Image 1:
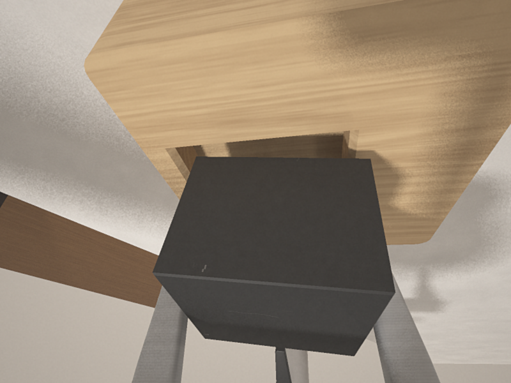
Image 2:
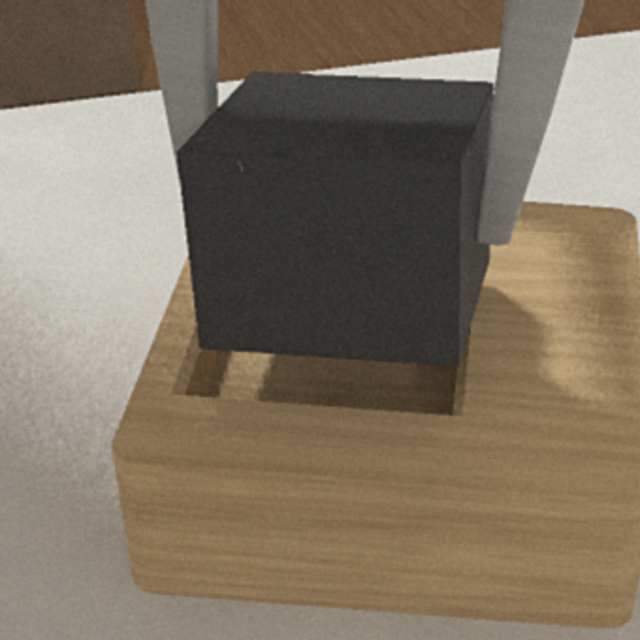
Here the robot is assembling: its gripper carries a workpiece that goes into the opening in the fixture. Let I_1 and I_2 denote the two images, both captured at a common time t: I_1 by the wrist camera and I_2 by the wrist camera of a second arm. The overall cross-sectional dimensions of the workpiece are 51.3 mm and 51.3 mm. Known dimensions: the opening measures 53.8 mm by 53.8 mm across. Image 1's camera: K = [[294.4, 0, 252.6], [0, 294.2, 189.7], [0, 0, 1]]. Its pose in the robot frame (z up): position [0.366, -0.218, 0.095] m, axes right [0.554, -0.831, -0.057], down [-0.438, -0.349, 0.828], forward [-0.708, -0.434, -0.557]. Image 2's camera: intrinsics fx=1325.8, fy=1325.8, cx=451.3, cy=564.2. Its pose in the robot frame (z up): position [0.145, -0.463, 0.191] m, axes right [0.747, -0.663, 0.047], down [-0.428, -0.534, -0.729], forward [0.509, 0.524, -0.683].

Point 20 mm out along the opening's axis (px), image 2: [333, 241]
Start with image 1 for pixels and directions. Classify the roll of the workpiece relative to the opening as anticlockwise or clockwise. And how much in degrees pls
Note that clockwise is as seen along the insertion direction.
Clockwise, 5°
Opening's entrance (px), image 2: [334, 325]
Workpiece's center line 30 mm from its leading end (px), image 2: [348, 161]
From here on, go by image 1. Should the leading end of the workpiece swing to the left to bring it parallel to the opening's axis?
Yes
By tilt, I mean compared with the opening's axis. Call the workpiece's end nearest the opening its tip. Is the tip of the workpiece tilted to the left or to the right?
The tip is tilted to the right.
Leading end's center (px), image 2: [354, 303]
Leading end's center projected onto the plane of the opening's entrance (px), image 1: [281, 194]
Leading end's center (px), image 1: [281, 209]
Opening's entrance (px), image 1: [270, 193]
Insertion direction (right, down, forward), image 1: [0.06, -0.83, 0.56]
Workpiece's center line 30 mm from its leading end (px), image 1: [275, 289]
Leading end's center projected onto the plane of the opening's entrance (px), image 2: [354, 329]
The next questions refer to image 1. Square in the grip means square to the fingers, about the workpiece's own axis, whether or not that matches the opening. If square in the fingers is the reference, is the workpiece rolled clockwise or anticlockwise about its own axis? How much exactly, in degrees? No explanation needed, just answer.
Anticlockwise, 1°
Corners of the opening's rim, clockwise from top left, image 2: [232, 251], [467, 269], [453, 409], [182, 389]
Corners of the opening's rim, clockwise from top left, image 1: [173, 152], [351, 135], [341, 224], [221, 228]
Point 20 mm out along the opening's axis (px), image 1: [268, 243]
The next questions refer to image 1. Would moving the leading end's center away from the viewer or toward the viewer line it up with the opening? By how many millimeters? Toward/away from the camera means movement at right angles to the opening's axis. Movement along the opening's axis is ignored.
Toward, 0.5 mm
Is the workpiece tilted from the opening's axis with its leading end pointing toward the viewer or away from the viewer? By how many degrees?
Away, 7°
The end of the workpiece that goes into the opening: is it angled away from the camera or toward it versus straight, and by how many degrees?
Away from the camera, 7°
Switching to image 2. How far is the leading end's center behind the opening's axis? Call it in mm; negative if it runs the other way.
-1.7
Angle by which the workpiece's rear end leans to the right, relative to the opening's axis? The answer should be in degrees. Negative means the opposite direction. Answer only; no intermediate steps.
-2
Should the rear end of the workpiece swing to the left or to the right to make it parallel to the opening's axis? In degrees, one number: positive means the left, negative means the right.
-2
